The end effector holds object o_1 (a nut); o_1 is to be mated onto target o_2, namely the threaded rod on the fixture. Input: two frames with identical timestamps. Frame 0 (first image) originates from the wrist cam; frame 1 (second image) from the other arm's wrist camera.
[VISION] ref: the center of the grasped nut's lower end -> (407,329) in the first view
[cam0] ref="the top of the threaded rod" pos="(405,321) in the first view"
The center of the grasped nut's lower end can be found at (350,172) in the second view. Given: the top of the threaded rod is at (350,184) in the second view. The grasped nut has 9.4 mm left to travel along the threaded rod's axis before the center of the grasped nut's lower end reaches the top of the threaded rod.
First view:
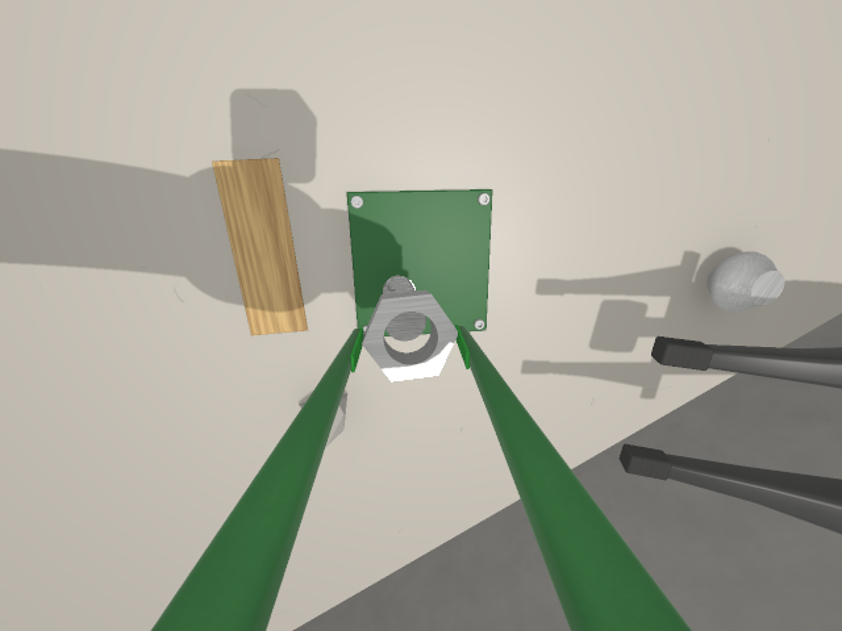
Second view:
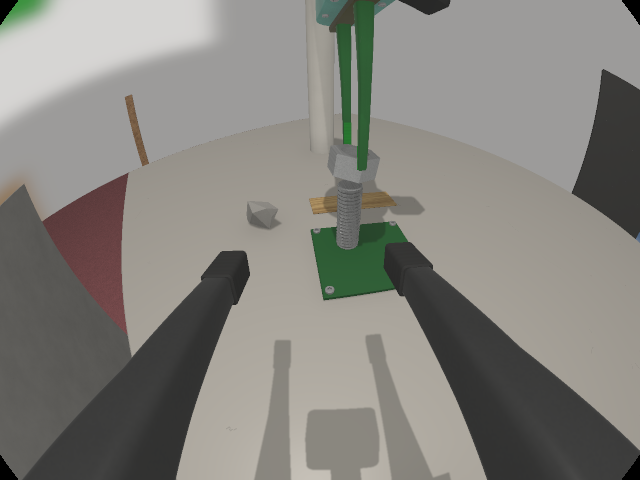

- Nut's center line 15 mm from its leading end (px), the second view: (354,154)
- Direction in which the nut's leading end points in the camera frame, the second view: [-0.13, 0.78, 0.62]
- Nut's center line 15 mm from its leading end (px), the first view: (410,337)
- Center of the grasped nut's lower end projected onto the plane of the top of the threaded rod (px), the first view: (405,321)
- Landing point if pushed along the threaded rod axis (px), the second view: (350,184)
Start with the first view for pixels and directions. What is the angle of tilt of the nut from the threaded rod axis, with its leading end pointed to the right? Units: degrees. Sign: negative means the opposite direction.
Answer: -2
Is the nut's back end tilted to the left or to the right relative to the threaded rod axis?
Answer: Right
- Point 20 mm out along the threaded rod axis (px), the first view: (409,338)
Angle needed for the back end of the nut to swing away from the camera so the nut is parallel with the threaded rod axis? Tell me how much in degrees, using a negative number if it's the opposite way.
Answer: 9
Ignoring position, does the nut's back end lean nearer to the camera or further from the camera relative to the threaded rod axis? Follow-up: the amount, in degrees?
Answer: Nearer, 9 degrees
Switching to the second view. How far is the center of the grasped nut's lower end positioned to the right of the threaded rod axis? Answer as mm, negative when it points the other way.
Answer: 0.0
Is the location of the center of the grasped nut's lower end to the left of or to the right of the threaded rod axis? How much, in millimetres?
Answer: 0.0 mm
